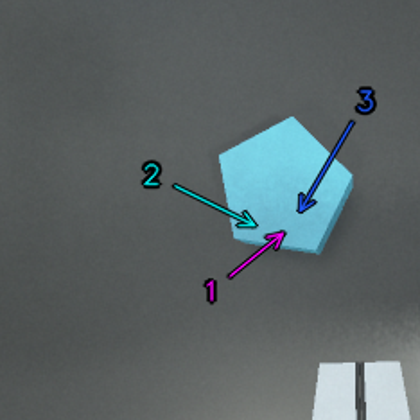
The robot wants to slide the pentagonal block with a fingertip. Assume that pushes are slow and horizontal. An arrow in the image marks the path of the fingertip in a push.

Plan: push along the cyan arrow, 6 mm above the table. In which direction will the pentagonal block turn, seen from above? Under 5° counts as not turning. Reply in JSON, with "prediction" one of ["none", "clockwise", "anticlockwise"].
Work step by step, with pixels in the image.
The push goes from (174, 185) to (254, 225).
In the image, it goes mostly right.
The center of mass is at (286, 192).
The push's line passes below the center of mass.
Pushing right, below the center of mass, turns it counterclockwise.
Answer: {"prediction": "anticlockwise"}
